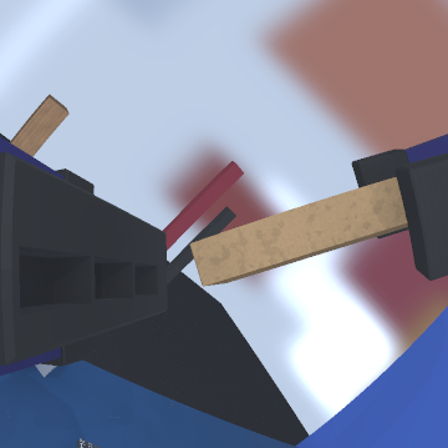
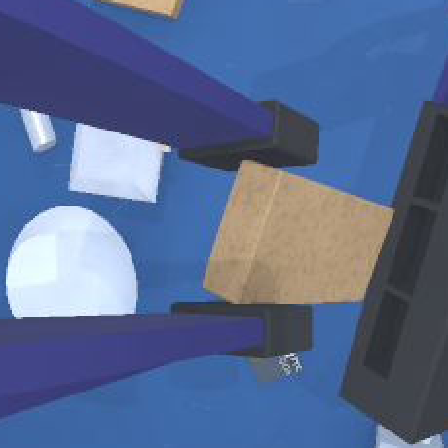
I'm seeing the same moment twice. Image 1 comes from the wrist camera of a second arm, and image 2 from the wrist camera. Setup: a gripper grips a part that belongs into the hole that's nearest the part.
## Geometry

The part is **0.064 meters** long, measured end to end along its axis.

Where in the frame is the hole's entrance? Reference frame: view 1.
[116, 280]

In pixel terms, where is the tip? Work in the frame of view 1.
[209, 266]

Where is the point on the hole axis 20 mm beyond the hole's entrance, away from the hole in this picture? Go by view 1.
[179, 278]

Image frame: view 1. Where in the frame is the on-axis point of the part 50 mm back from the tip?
[374, 214]

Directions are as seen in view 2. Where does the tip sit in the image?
[363, 249]

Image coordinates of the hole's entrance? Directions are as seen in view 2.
[411, 249]

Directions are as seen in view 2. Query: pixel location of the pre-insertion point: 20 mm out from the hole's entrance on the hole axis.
[374, 246]

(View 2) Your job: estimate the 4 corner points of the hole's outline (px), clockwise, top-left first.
[410, 202], [437, 212], [412, 296], [386, 283]

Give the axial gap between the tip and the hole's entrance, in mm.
28.8 mm

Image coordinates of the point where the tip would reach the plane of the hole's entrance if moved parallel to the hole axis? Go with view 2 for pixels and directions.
[418, 252]

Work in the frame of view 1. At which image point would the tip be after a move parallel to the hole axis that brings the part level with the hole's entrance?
[116, 268]

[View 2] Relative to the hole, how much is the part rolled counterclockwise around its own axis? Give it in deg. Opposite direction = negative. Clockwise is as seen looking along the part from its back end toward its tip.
0

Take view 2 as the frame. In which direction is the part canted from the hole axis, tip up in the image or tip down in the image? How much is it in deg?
down, 2°

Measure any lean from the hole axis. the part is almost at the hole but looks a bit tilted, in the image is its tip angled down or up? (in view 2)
its tip is angled down.

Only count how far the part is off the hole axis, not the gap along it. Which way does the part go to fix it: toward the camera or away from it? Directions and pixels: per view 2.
Away from the camera, 3.3 mm.

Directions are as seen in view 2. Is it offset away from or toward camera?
Toward

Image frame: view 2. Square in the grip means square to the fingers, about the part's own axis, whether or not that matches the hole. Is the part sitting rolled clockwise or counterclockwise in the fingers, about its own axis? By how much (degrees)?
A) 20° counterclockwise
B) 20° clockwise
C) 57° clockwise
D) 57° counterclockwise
B

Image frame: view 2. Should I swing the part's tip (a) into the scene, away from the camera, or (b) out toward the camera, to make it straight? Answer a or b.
b

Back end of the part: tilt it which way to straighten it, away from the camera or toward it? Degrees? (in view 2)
Away from the camera, 18°
